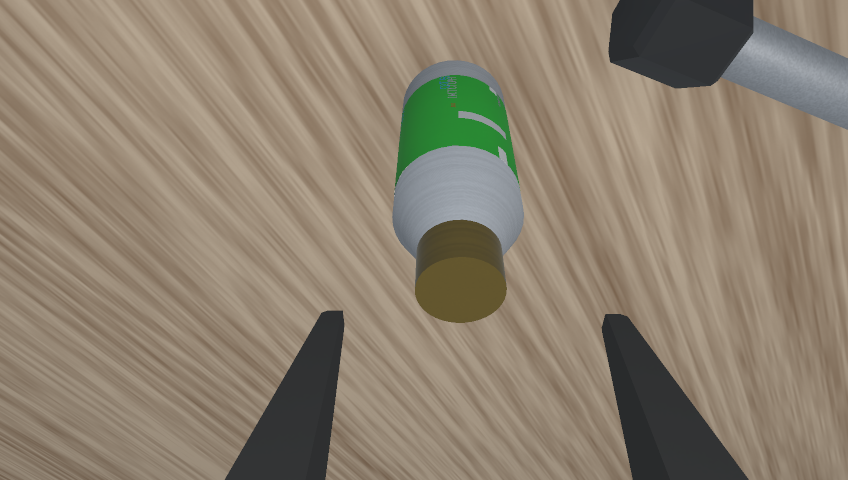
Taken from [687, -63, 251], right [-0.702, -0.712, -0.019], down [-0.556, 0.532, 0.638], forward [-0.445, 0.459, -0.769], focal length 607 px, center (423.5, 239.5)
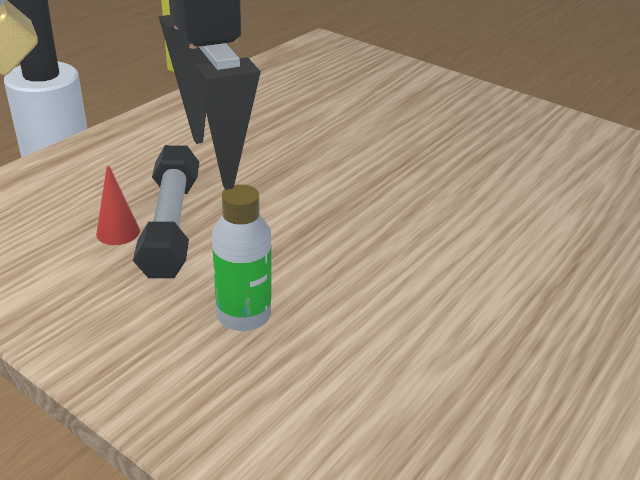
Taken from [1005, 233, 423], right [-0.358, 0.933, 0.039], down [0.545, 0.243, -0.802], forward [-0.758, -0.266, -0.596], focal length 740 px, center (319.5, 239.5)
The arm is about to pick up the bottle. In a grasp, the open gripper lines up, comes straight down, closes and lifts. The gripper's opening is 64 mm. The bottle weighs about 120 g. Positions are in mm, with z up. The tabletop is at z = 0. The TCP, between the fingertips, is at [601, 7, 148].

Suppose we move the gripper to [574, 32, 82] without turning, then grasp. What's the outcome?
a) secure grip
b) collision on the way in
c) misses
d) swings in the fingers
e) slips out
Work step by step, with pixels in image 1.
Open fingertips: [378, 256] and [552, 258]
Their height above the table: 82 mm
Way in: clear.
The fingers overlap it by 15 mm from their tips.
They meet a corner or a slope.
That's too steep for friction to hold.
Answer: e

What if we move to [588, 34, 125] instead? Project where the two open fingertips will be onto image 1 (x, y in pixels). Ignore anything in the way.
[328, 328] and [538, 331]

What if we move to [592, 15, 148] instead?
[349, 351] and [597, 354]

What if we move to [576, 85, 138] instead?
[254, 442] and [444, 445]
